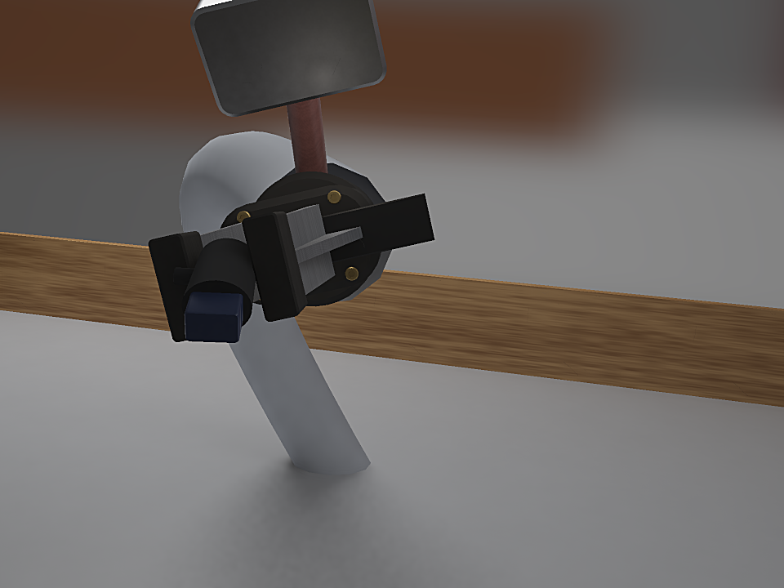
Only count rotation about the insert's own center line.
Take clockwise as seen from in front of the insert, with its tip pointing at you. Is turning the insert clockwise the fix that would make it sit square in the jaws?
no
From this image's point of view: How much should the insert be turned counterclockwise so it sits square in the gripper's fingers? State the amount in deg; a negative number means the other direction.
16.9
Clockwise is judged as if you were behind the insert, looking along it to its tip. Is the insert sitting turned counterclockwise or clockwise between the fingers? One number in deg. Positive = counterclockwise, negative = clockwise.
16.9
